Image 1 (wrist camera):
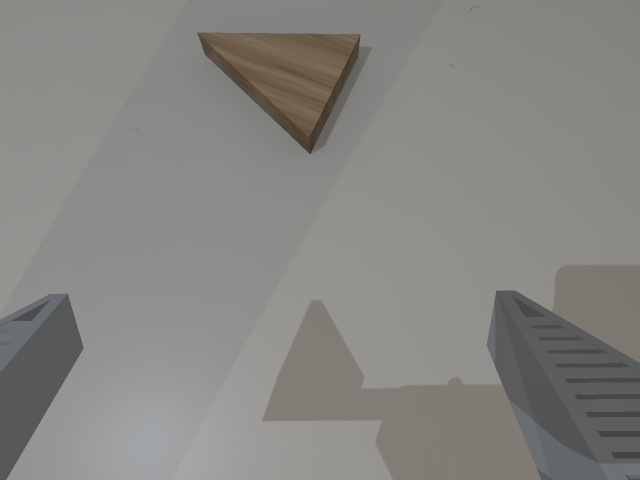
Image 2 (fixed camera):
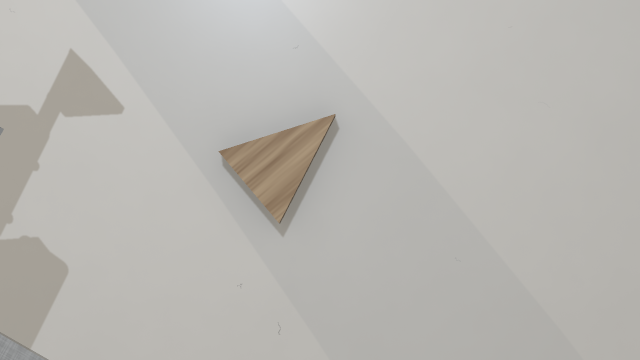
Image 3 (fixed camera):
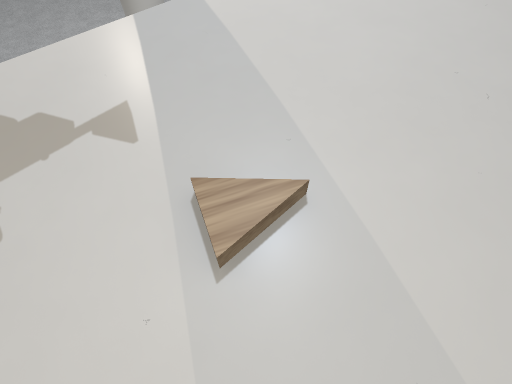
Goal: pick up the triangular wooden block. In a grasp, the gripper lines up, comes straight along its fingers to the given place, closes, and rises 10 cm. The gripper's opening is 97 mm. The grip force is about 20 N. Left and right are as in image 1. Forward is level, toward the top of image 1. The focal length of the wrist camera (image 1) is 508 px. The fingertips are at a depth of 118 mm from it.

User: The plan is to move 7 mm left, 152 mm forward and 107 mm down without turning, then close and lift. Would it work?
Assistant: No.

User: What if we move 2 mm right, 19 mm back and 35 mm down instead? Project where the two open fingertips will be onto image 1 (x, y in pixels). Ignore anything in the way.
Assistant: (129, 405) and (466, 403)

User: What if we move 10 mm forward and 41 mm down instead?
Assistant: (141, 309) and (447, 306)
